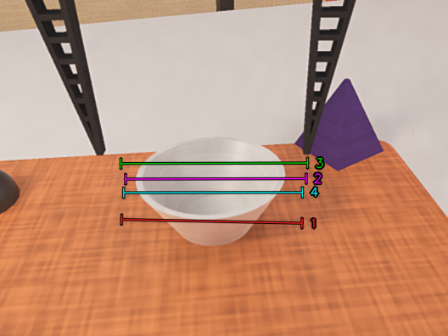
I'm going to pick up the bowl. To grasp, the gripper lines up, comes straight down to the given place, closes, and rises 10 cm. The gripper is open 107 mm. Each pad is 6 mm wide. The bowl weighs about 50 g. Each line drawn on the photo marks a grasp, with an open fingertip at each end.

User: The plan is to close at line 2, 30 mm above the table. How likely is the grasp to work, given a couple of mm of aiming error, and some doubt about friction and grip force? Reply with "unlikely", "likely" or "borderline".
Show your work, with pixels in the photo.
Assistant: Open fingertips: [125, 179] and [306, 178]
Way in: clear.
The fingers overlap it by 6 mm from their tips.
Width at the pads: 84 mm
Once gripped, the pads press on it head-on.
Weight: about 50 g
Center of mass: [212, 199], 2 mm horizontally from the middle of where it's gripped
The pads can hold that.
Answer: likely
